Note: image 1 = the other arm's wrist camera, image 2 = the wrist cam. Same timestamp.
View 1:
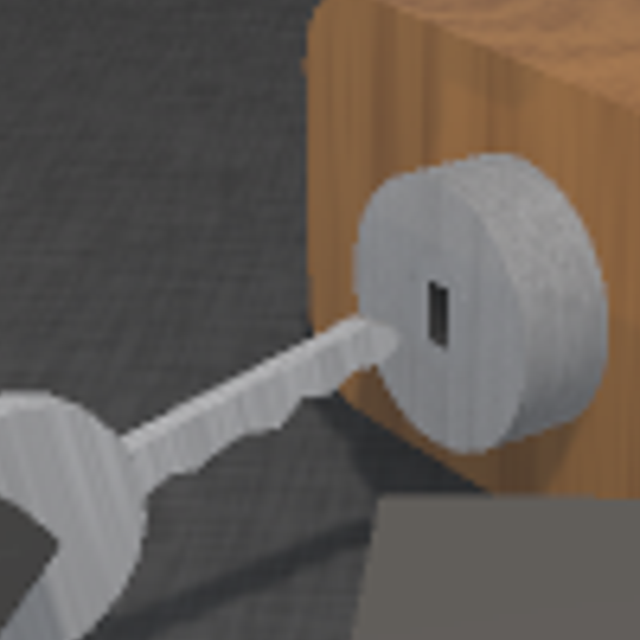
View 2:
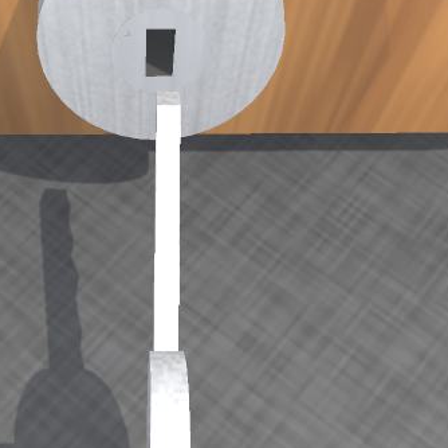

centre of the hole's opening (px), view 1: (437, 314)
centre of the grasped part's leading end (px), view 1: (391, 332)
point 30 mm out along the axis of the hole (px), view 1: (187, 387)
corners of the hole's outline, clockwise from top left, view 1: (427, 278), (447, 289), (446, 349), (427, 338)
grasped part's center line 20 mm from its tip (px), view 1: (228, 419)
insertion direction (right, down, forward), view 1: [0.75, -0.23, 0.63]
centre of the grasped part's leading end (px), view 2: (167, 96)
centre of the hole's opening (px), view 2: (159, 53)
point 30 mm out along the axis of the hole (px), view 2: (163, 271)
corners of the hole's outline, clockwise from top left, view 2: (146, 28), (175, 28), (172, 76), (145, 76)
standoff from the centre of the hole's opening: 6 mm
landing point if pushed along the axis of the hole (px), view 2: (166, 54)
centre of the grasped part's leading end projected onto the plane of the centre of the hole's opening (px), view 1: (441, 317)
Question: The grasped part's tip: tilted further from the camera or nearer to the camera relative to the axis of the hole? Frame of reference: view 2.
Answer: nearer
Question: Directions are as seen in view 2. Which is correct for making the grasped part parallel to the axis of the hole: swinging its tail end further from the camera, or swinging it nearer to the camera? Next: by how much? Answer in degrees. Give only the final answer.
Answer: 12° nearer
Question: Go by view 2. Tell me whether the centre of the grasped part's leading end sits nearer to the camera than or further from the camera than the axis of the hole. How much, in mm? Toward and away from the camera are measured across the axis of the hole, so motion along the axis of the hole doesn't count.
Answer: 0 mm
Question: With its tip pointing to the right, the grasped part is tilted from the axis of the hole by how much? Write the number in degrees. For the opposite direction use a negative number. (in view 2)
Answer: 2
